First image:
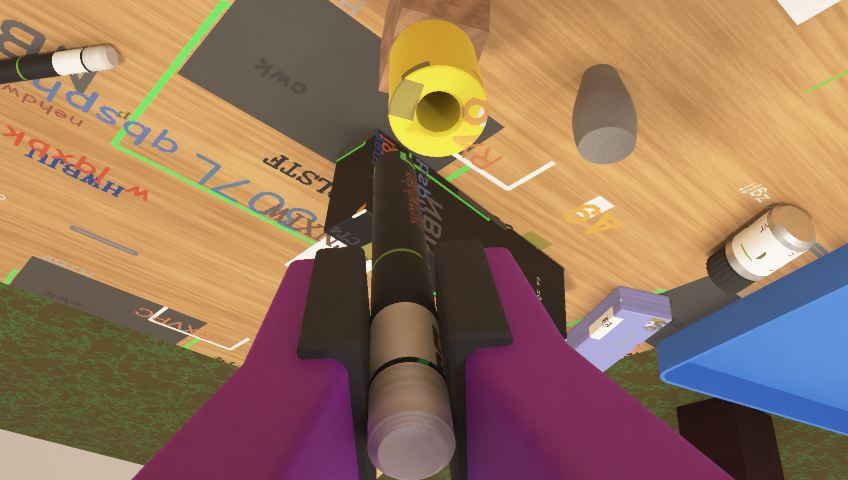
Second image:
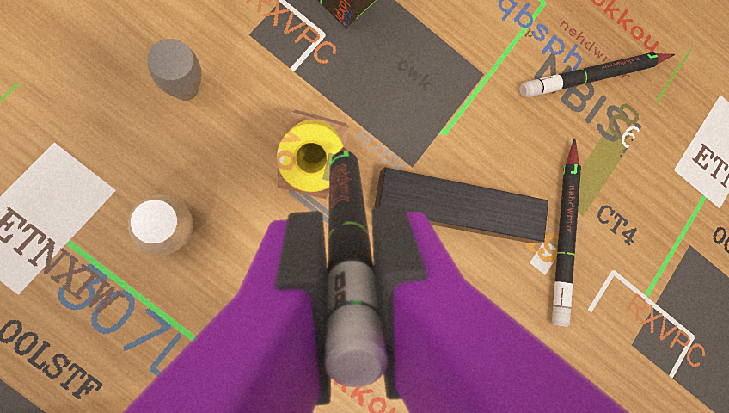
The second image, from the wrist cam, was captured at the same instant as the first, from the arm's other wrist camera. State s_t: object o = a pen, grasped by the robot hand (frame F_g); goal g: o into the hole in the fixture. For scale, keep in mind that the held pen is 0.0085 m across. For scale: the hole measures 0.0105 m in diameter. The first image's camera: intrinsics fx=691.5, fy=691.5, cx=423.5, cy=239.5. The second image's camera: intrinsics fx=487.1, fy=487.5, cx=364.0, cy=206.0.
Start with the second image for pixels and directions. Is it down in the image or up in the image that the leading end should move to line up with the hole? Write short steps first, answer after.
Leading end at [343, 148], hole at [311, 158]
Gap along the axis ≈ 9.2 mm
Pushed straight in, it lands at [342, 145]
Its miss has a component of 12.5 px up in the image
Scale that way ≈ 2.95 px/mm
Offset = 12.5 / 2.95 = 4.2 mm
=> down
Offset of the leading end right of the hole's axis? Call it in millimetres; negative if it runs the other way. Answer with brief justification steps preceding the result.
Leading end at [343, 148], hole at [311, 158]
Gap along the axis ≈ 9.2 mm
Pushed straight in, it lands at [342, 145]
Its miss has a component of 31.0 px right
Scale that way ≈ 2.96 px/mm
Offset = 31.0 / 2.96 = 10.5 mm
=> 10.5
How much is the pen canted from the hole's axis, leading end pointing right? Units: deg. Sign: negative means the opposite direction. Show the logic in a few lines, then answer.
Leading end at [343, 148]
50 mm back along its center line: [347, 215]
If it were straight, that would be at [352, 171]
The difference has a component of 4.7 px left
At about 4.46 px/mm, that's 4.7 / 4.46 = 1.1 mm
Its rear end leans asin(1.1 / 50) = 1° that way, so its leading end points right
=> 1
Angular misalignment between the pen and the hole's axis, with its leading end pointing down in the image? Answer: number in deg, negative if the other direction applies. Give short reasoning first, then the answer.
Leading end at [343, 148]
50 mm back along its center line: [347, 215]
If it were straight, that would be at [352, 171]
The difference has a component of 44.4 px down in the image
At about 4.39 px/mm, that's 44.4 / 4.39 = 10.1 mm
Its rear end leans asin(10.1 / 50) = 12° that way, so its leading end points up in the image
=> -12
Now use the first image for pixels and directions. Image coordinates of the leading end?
[393, 148]
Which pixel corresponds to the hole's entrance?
[438, 113]
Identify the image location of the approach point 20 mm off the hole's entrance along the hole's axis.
[443, 155]
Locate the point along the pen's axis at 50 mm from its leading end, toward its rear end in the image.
[398, 240]
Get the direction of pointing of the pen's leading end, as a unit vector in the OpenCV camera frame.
[-0.06, -0.41, 0.91]
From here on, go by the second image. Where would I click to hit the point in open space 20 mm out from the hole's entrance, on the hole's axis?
[309, 166]
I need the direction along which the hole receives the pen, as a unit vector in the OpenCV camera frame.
[-0.08, -0.22, 0.97]
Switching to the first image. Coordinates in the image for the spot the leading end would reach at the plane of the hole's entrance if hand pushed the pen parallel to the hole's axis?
[393, 129]
